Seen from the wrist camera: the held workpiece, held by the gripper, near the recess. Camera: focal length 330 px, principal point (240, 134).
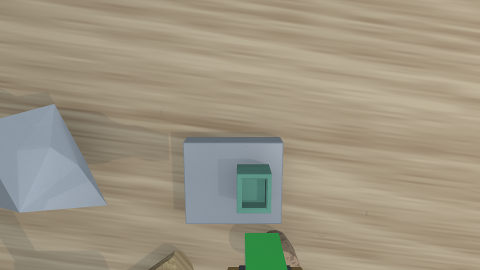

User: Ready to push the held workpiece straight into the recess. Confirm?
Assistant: Yes. It's lined up and straight, so push it straight in.

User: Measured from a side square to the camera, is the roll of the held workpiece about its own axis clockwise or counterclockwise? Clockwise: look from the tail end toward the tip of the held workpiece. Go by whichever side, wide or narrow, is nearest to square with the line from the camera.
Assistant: clockwise

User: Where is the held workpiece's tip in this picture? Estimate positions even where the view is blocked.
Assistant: (261, 251)

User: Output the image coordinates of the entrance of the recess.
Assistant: (254, 194)

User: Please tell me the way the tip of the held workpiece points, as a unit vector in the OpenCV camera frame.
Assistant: [0.00, -0.19, 0.98]

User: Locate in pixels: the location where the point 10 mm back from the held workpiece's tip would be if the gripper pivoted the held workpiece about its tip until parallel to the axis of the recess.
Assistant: (262, 265)

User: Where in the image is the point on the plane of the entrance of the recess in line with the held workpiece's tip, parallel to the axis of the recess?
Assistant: (254, 193)

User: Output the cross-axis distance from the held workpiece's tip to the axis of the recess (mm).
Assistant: 0

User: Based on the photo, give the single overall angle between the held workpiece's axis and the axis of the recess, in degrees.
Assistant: 0
